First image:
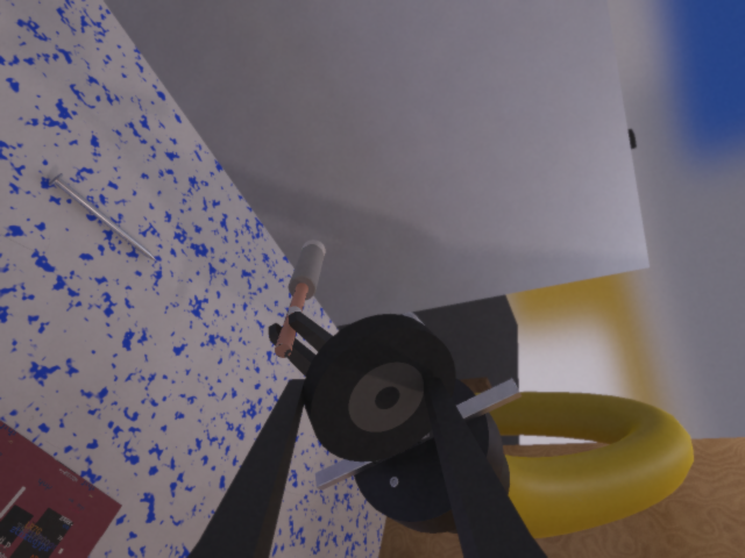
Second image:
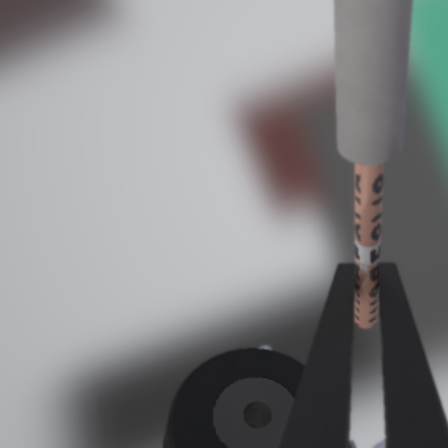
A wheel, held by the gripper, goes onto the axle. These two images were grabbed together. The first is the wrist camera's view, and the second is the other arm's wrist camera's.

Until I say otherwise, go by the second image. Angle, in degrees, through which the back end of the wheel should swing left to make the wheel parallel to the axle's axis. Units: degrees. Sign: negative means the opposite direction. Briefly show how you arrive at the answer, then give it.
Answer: Leading end at [257, 414]
10 mm back along its center line: [249, 439]
If it were straight, that would be at [261, 433]
The difference has a component of 12.4 px left
At about 3.94 px/mm, that's 12.4 / 3.94 = 3.1 mm
Its back end leans asin(3.1 / 10) = 18° that way, so its leading end points right
Answer: -18
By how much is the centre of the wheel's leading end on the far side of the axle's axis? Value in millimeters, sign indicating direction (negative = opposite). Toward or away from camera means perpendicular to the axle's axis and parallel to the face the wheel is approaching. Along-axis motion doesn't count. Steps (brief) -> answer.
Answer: The second image: leading end at [257, 414], axle at [366, 318]
The first image: leading end at [374, 379], axle at [282, 350]
Let g be the gap along the axis, d the offset away from the second image's camera, and s the offset to the right in the second image
s ≈ -29.0 mm
In the second image it looks 23.3 mm out along the axis: 0.57 g - 0.81 d - 0.16 s = 23.3
In the first image it looks 27.4 mm across the axis (right is positive): -0.65 d - 0.76 s = 27.4
Solving: g = 21.0 mm, d = -8.2 mm
Answer: -8.2
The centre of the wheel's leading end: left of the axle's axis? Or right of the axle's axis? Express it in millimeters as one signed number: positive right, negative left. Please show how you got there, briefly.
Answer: Leading end at [257, 414], axle at [366, 318]
Gap along the axis ≈ 21.4 mm
Pushed straight on, it lands at [247, 367]
Its miss has a component of 122.5 px left
Scale that way ≈ 4.23 px/mm
Offset = 122.5 / 4.23 = 29.0 mm
Answer: -29.0
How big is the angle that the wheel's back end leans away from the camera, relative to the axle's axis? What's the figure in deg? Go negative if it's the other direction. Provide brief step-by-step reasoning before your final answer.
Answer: Leading end at [257, 414]
10 mm back along its center line: [249, 439]
If it were straight, that would be at [261, 433]
The difference has a component of 5.6 px closer to the camera
At about 4.02 px/mm, that's 5.6 / 4.02 = 1.4 mm
Its back end leans asin(1.4 / 10) = 8° that way, so its leading end points farther from the camera
Answer: -8
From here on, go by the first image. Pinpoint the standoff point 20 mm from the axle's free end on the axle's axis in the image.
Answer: [271, 386]
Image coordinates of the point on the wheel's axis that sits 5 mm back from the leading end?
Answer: [381, 389]
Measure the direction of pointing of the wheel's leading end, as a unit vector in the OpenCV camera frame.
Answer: [-0.37, -0.36, 0.86]
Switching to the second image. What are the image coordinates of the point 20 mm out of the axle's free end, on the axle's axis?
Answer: [364, 363]
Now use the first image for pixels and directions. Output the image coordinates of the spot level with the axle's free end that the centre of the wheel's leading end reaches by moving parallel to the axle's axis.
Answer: [372, 342]
